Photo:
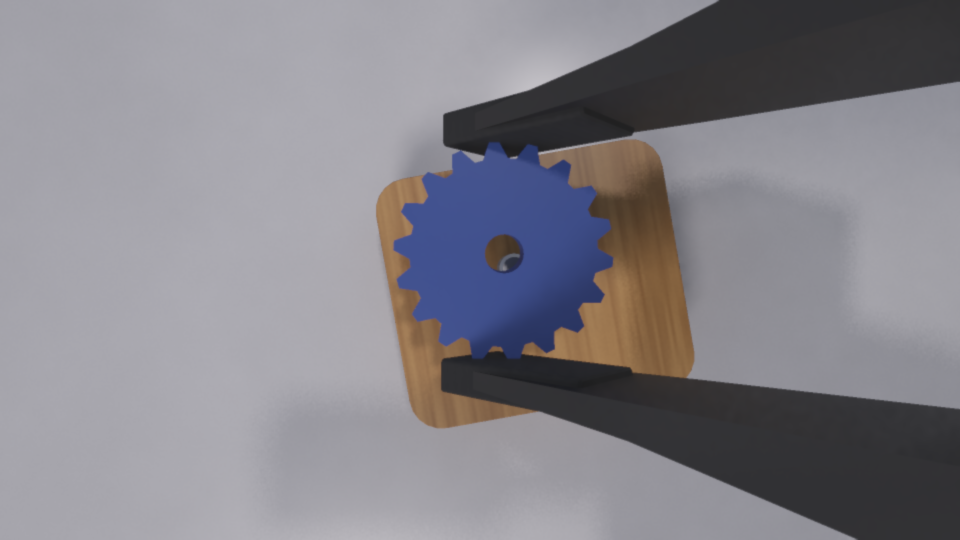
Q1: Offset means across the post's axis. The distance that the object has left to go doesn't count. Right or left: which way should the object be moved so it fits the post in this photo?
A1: right
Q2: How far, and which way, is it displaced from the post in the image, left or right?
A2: 3.6 mm left
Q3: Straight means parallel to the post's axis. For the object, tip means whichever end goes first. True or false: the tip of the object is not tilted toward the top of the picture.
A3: False
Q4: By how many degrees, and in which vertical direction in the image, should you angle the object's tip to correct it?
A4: 4° down
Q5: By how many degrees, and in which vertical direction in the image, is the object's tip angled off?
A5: 4° up
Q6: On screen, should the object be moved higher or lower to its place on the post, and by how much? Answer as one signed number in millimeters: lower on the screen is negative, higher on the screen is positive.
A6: -3.7 mm
